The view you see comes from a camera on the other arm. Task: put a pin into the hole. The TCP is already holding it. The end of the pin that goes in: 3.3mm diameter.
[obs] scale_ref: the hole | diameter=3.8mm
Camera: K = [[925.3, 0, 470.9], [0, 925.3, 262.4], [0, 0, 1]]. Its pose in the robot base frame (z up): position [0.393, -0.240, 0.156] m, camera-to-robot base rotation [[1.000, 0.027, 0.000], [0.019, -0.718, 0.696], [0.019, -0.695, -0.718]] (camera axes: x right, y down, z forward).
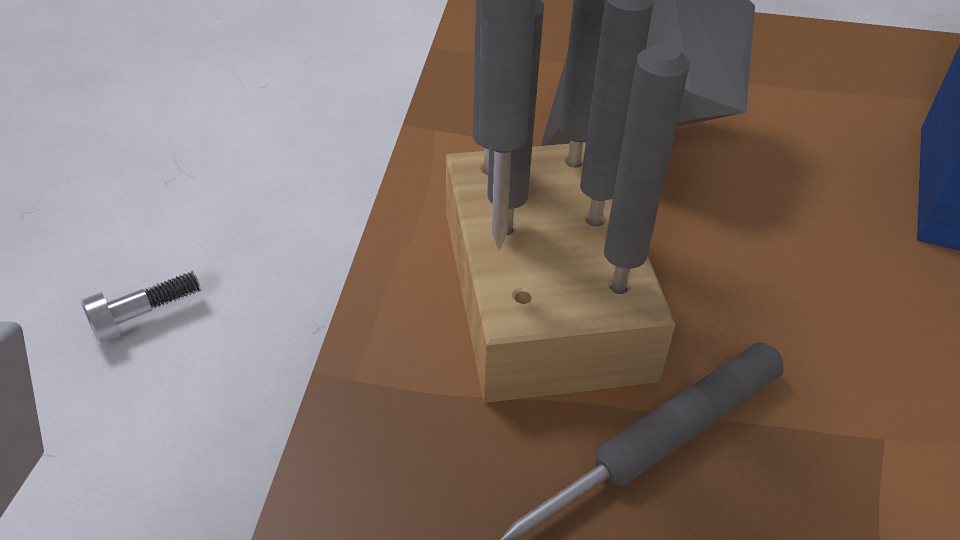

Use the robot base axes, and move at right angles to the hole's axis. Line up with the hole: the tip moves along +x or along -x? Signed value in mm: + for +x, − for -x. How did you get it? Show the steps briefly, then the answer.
Move right ≈ 6.0 mm, along [1.00, -0.06, 0.00]
Move to the far side ≈ -2.5 mm, along [0.06, 1.00, 0.00]
x: 6.0 × 1.0 + -2.5 × 0.06 = 5.8 mm
Answer: 5.8
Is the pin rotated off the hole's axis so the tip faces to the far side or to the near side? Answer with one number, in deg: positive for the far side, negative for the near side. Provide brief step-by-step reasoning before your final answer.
If it were straight, the pin would be seen about 45° from end-on
It's seen about 47° from end-on
Its top leans 47 - 45 = 2° to the far side, so its tip points to the near side
Answer: -2
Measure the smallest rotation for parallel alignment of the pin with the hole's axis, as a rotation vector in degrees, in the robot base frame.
[2, 1, 0]
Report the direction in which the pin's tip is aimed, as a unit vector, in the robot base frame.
[0.01, -0.04, -1.00]
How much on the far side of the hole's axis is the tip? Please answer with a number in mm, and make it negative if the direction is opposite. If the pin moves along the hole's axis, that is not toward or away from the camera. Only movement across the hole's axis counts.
2.5
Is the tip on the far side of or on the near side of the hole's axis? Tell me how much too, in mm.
far side, 2.5 mm
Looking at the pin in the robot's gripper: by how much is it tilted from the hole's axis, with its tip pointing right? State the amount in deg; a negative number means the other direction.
1
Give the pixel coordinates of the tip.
(499,249)
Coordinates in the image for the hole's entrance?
(523,295)
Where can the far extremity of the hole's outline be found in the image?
(523,289)
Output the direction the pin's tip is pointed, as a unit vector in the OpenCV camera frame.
[-0.01, 0.72, 0.69]
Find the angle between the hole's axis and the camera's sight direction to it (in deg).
42°
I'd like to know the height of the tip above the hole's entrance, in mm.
11.4 mm
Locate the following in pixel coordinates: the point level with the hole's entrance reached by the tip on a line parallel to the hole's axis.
(497,285)
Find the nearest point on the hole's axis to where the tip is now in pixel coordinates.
(526,259)
